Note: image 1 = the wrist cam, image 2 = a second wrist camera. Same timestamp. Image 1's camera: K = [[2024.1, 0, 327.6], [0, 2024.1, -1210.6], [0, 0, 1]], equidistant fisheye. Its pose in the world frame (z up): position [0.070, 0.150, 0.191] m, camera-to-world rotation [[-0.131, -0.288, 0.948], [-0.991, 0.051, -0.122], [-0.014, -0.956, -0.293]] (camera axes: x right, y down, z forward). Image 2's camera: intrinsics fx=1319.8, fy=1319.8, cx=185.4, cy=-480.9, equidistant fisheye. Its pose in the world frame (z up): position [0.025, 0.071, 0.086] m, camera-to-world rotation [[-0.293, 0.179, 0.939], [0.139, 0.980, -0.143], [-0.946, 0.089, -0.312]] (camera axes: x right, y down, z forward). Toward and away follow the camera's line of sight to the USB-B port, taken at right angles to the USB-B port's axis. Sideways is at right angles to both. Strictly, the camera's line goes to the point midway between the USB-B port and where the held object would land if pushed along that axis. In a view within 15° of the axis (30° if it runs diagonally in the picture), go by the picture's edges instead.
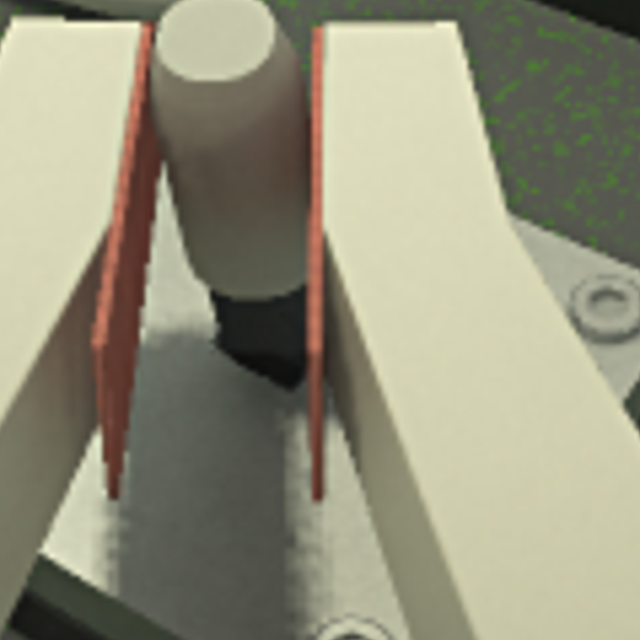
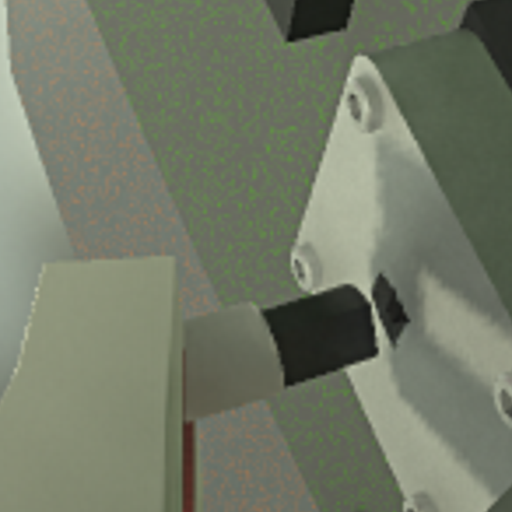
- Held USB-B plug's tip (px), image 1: (274, 318)
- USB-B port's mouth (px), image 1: (275, 336)
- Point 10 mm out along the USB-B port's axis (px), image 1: (271, 280)
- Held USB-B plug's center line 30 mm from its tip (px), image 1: (231, 112)
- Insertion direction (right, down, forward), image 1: [0.01, 0.96, 0.29]
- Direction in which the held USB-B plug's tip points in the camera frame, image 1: [0.09, 0.97, 0.25]
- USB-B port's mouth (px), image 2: (388, 307)
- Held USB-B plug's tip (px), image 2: (363, 314)
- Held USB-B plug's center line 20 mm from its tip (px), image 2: (200, 366)
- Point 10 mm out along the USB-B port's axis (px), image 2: (309, 331)
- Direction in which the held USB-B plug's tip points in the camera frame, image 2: [0.95, -0.17, 0.27]
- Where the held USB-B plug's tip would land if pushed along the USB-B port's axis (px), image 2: (388, 307)
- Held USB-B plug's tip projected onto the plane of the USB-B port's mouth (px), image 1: (275, 335)
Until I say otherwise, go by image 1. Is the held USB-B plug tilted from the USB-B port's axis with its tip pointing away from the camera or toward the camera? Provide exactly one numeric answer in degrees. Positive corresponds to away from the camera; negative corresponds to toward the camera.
-3
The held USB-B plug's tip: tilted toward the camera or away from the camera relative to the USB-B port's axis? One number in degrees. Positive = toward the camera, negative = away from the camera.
3
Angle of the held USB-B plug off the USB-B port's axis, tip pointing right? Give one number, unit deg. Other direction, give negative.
4
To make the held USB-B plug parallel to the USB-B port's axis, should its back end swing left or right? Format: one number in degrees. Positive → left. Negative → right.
-4
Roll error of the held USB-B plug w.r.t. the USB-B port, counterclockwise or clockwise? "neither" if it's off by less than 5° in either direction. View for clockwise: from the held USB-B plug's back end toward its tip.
Counterclockwise
